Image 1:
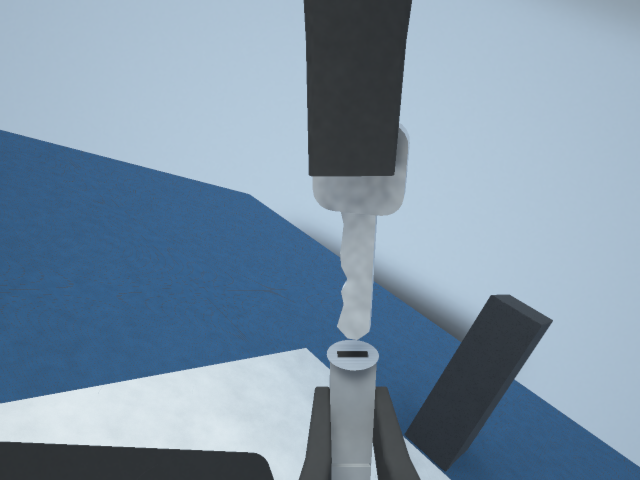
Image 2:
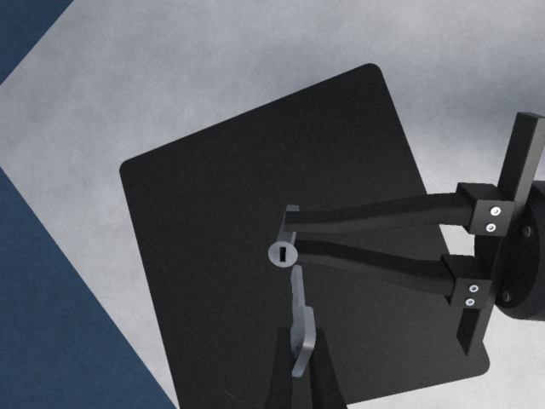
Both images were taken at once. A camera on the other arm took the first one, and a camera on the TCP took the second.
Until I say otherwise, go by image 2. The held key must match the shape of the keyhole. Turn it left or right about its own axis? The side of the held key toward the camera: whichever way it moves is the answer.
Left
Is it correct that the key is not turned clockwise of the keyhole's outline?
No
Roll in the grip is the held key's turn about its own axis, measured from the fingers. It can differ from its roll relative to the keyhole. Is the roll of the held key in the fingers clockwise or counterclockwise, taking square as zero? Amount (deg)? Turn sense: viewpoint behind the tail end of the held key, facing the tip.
Clockwise, 15°
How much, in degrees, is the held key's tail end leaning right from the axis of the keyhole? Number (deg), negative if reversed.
+8
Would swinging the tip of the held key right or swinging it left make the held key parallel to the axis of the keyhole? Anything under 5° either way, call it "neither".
Right
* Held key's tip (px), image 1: [353, 336]
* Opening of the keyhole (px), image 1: [352, 354]
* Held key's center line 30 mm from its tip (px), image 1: [357, 223]
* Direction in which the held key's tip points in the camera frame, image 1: [0.01, 0.89, 0.46]
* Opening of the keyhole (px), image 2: [282, 254]
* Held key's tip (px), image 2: [295, 268]
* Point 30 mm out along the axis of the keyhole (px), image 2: [272, 293]
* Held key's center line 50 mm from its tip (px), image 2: [301, 358]
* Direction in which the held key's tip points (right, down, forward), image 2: [0.02, -0.40, 0.92]
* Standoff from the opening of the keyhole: 10.0 mm
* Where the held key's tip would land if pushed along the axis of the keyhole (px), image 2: [297, 257]
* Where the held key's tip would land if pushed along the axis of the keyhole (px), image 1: [352, 370]
